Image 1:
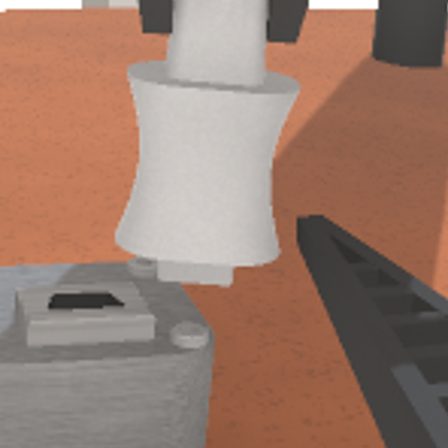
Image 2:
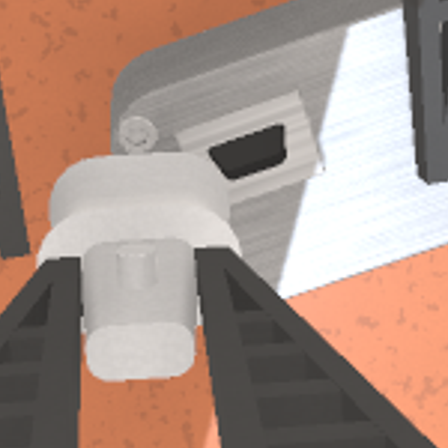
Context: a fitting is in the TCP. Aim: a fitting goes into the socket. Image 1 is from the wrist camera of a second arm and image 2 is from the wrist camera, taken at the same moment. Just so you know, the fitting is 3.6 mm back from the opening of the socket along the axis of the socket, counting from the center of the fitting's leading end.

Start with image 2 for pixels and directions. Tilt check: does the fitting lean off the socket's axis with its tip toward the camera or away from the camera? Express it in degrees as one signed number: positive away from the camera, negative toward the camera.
+1.5
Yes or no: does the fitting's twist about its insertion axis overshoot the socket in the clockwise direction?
Yes
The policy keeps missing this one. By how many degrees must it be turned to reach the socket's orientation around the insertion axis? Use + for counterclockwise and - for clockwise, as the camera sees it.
15.7°
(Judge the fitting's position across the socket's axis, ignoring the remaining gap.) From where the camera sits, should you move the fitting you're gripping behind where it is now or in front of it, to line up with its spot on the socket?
In front
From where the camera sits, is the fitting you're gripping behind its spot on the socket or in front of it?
Behind
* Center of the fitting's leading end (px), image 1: (193, 276)
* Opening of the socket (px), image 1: (83, 300)
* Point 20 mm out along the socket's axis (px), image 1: (88, 185)
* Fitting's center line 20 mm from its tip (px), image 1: (205, 163)
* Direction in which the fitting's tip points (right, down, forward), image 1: [-0.08, 0.92, 0.38]
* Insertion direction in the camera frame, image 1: [-0.07, 0.93, 0.36]
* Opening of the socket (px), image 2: (251, 154)
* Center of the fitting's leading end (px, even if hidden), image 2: (139, 199)
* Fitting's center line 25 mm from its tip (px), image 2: (140, 248)
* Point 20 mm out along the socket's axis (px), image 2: (263, 191)
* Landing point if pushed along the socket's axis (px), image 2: (139, 192)
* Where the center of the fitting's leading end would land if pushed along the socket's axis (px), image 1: (192, 295)
